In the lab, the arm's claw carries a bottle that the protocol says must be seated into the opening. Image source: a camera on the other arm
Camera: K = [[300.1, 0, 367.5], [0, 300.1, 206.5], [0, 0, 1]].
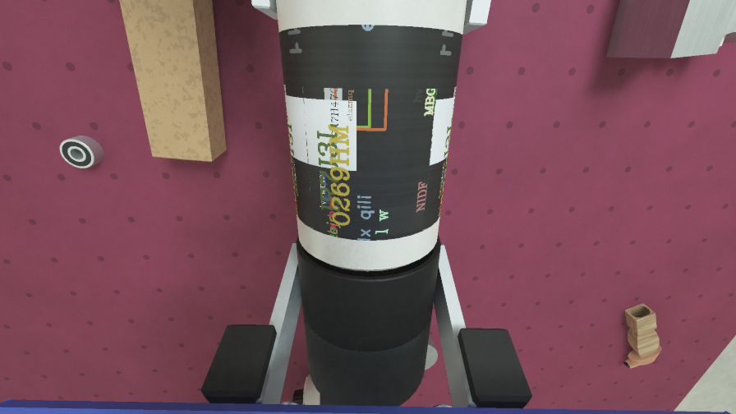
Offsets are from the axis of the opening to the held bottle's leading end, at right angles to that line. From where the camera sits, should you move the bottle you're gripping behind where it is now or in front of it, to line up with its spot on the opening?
Behind
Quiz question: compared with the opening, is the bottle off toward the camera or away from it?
Toward it
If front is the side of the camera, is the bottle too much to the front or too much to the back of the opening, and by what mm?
Too much to the front, 4.4 mm.
